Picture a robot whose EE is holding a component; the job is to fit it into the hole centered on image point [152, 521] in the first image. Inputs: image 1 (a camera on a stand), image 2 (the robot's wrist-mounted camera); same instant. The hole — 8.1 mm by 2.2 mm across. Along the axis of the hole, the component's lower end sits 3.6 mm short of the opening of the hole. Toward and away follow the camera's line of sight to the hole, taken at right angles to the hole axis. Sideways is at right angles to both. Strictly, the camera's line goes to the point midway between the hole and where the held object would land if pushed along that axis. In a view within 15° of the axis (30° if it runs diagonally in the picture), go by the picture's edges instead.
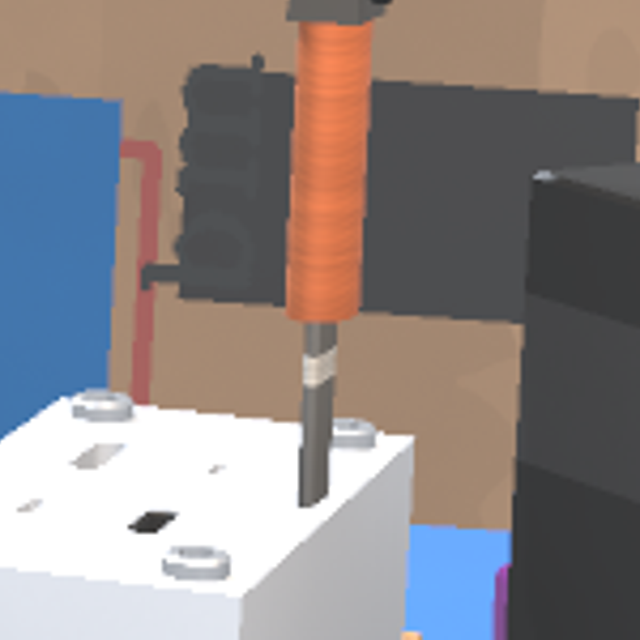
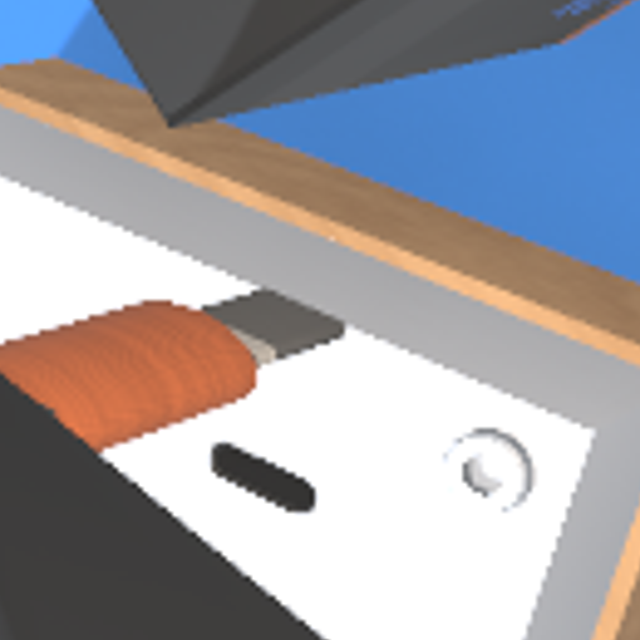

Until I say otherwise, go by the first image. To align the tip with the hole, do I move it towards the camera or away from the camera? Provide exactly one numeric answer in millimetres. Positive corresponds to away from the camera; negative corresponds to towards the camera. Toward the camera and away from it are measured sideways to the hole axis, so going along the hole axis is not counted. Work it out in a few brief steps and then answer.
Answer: The first image: tip at (313, 501), hole at (152, 521)
The second image: tip at (302, 313), hole at (262, 478)
Let g be the gap along the axis, d the offset away from the first image's camera, and s the offset to the right in the first image
s ≈ 13.9 mm
In the first image it looks 2.5 mm out along the axis: 0.97 g + 0.24 d = 2.5
In the second image it looks -8.0 mm out along the axis: 0.48 g + 0.73 d - 0.49 s = -8.0
Solving: g = 3.6 mm, d = -4.0 mm
Answer: +4.0

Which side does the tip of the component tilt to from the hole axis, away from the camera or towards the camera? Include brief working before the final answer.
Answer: Tip at (313, 501)
30 mm back along its center line: (329, 158)
If it were straight, that would be at (331, 160)
The difference has a component of 2.8 px away from the camera
At about 2.13 px/mm, that's 2.8 / 2.13 = 1.3 mm
Its tail end leans asin(1.3 / 30) = 2° that way, so its tip points towards the camera
Answer: towards
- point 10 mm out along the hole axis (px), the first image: (158, 409)
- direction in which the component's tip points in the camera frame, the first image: [-0.05, 1.00, 0.05]
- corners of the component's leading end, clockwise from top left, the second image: (261, 285), (349, 323), (344, 341), (256, 302)
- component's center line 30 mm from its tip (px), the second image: (79, 386)
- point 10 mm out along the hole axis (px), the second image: (200, 506)
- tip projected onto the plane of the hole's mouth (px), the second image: (323, 305)
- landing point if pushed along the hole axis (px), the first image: (310, 542)

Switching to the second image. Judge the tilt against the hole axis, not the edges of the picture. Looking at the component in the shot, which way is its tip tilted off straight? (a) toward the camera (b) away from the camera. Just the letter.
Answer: a

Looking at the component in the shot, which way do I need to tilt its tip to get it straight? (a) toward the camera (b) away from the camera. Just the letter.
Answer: b

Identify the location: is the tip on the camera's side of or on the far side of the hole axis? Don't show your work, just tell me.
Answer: camera's side
